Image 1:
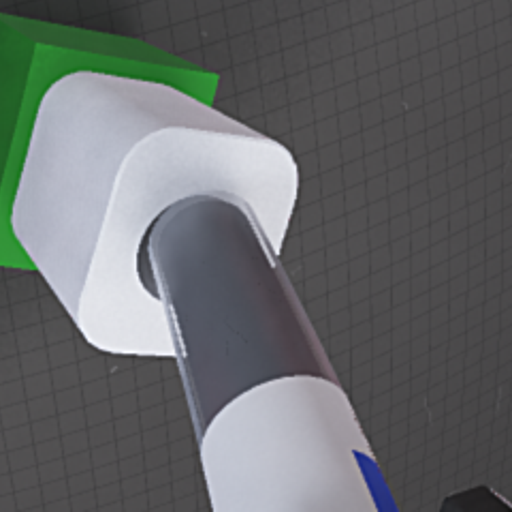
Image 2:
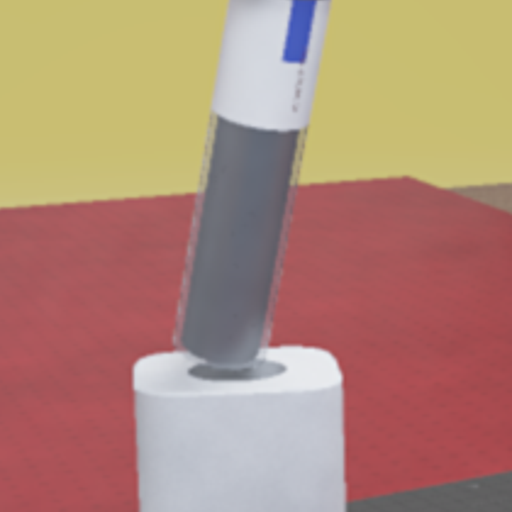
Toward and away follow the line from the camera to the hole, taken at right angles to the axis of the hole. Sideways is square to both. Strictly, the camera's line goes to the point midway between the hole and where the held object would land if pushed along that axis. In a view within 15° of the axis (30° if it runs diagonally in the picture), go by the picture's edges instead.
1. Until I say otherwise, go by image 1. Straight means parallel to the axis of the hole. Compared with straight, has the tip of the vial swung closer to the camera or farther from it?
farther
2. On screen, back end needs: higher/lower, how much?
Higher, 14°
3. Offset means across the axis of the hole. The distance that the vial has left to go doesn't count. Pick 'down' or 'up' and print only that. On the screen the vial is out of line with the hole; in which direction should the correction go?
down
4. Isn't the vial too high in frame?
Yes
